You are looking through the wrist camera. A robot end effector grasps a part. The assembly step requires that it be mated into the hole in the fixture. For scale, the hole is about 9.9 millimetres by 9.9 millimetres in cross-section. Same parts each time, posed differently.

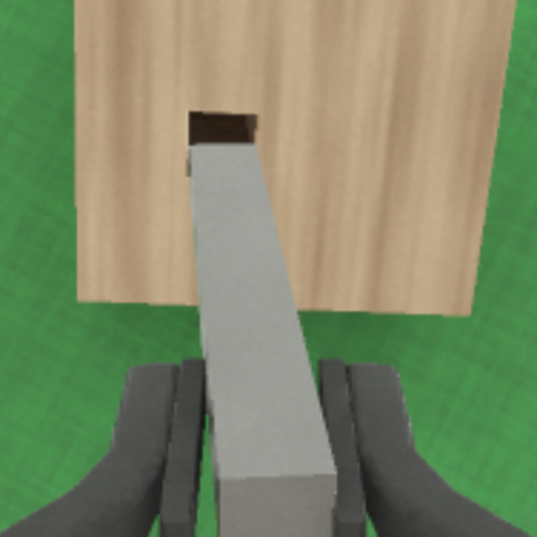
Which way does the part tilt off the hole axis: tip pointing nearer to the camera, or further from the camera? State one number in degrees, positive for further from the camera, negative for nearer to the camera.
-2
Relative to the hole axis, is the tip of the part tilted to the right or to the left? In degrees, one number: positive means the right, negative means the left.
-2
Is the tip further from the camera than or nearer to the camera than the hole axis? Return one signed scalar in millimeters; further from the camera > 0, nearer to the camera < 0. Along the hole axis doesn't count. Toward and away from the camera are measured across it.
-1.7
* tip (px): (222,176)
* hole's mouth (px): (221,146)
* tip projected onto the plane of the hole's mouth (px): (221,135)

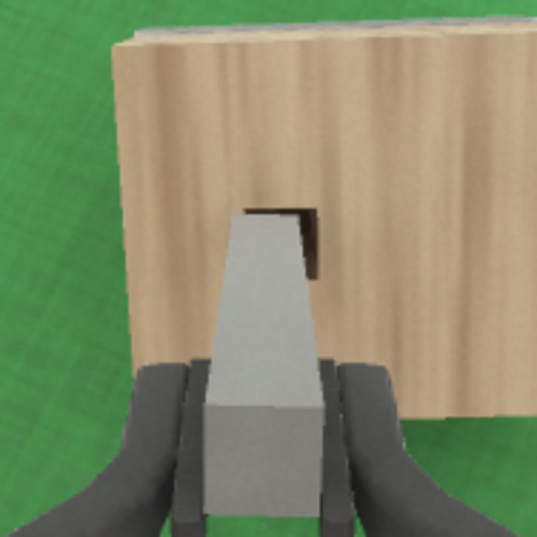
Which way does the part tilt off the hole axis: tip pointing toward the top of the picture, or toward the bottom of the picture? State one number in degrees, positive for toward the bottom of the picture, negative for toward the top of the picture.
0
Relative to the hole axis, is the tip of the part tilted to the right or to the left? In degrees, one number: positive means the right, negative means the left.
0
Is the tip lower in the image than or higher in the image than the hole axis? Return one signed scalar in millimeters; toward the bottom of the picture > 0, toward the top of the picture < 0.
0.1
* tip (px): (264,246)
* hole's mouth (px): (281,245)
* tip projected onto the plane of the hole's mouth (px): (264,246)

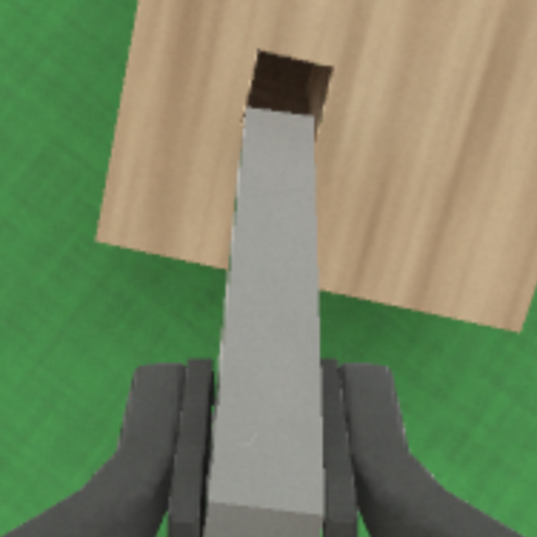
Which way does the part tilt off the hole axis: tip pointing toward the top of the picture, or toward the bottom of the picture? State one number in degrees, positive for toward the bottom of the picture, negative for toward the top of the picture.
-8
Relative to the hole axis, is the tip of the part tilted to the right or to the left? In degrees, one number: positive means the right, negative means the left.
1
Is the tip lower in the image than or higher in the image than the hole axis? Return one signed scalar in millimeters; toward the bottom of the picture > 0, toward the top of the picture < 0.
5.0
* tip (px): (275,143)
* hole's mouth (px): (287,96)
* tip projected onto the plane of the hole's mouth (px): (274,134)

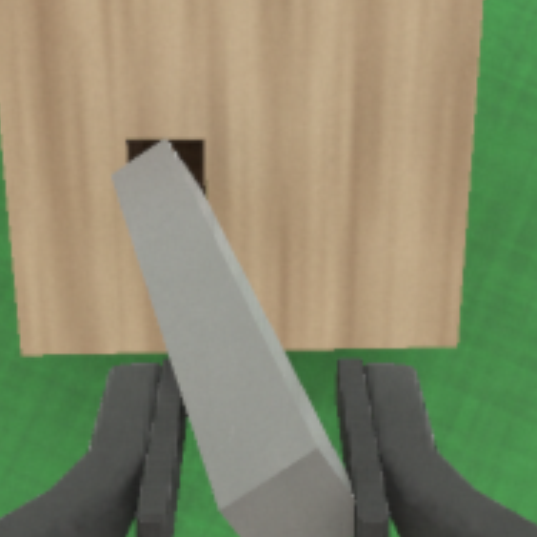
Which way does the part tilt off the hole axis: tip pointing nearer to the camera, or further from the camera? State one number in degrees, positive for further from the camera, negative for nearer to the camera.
-1
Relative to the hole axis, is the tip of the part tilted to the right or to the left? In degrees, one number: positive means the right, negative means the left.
-9
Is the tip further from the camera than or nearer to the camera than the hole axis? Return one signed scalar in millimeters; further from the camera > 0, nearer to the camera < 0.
0.6
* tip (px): (156,182)
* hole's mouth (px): (167,177)
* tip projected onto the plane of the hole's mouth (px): (156,180)

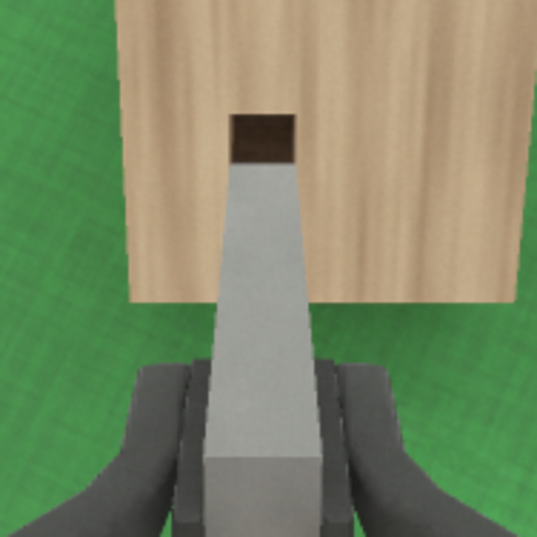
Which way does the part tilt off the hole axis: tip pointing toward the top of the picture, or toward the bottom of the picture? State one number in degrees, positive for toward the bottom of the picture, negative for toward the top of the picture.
0
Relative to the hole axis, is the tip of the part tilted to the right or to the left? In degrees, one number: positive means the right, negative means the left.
0
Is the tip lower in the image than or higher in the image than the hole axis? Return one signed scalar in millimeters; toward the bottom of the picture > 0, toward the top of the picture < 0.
0.0
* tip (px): (262,196)
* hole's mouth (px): (262,147)
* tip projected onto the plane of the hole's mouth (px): (262,147)

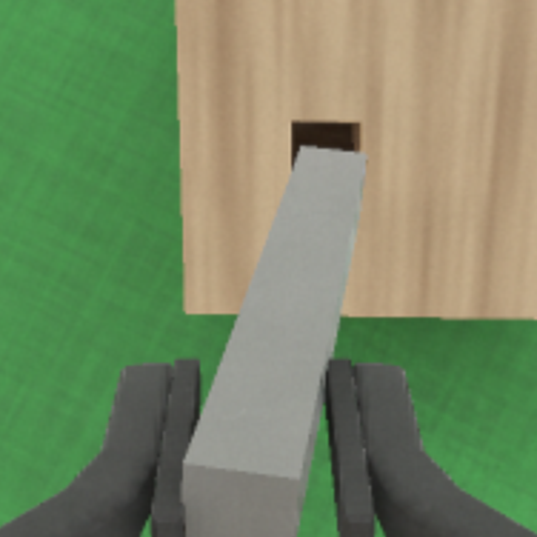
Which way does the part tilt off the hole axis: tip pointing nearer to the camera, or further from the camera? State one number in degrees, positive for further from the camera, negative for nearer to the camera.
-1
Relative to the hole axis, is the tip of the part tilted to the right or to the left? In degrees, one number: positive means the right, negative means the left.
6
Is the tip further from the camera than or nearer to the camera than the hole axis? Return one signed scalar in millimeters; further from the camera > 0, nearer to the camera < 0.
-1.8
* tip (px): (330,181)
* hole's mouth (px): (325,155)
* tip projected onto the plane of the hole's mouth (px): (329,143)

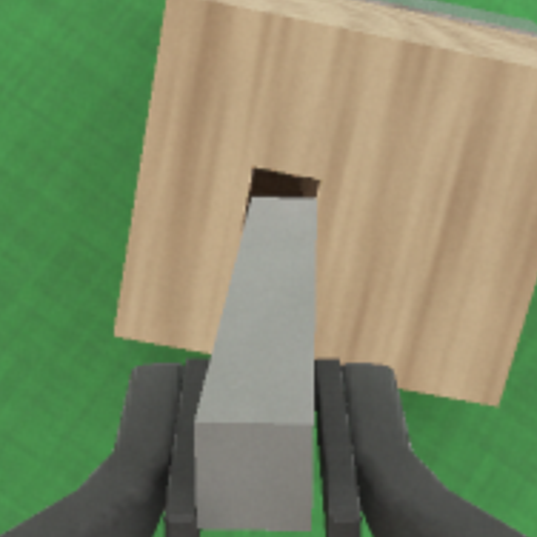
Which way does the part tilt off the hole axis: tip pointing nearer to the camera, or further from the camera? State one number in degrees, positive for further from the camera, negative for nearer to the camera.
4
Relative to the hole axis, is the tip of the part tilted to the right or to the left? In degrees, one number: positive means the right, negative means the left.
2
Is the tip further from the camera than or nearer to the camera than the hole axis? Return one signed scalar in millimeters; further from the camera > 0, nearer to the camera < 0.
-1.8
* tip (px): (284,229)
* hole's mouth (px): (280,206)
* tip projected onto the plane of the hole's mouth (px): (283,194)

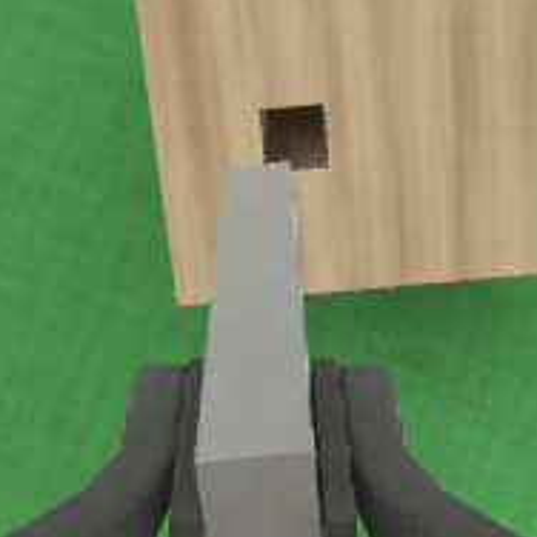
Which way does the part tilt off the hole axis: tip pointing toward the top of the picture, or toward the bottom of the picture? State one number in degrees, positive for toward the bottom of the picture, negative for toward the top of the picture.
0
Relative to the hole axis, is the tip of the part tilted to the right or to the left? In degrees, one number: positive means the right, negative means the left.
0
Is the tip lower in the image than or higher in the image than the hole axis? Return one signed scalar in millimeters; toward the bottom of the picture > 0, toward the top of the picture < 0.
0.8
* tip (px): (261,196)
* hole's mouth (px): (294,139)
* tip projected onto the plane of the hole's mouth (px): (263,144)
